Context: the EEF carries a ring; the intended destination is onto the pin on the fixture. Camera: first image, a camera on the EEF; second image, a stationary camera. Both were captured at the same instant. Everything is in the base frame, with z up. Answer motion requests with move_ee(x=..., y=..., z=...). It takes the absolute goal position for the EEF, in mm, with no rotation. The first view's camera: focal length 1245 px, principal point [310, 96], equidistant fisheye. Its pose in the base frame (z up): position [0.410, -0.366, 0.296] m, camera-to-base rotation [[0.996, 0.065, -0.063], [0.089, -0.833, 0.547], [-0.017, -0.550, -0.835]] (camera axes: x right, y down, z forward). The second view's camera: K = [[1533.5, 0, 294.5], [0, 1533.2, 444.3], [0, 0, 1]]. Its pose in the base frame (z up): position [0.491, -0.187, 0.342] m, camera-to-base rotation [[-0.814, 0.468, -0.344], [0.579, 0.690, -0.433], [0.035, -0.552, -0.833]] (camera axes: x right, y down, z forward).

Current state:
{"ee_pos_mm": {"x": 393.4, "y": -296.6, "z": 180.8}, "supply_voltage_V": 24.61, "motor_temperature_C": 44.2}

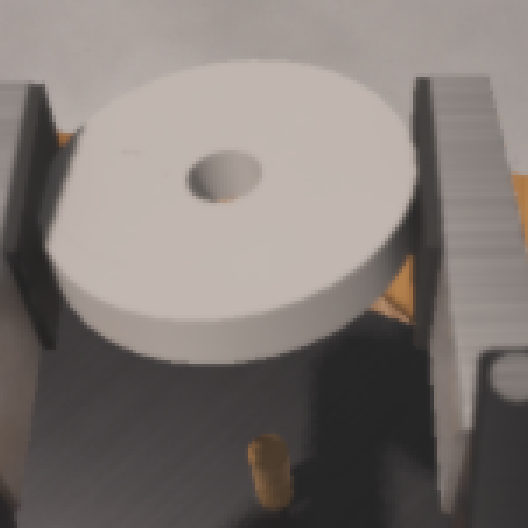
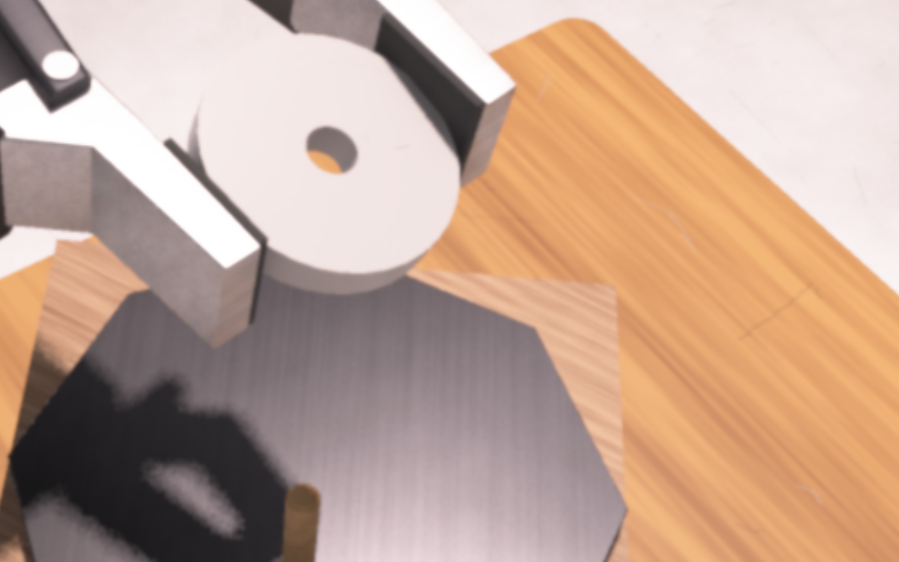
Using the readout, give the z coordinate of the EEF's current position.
180.8 mm

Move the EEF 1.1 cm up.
move_ee(x=393.4, y=-296.6, z=191.8)

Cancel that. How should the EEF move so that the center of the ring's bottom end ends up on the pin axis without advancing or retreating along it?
move_ee(x=392.7, y=-295.0, z=180.8)
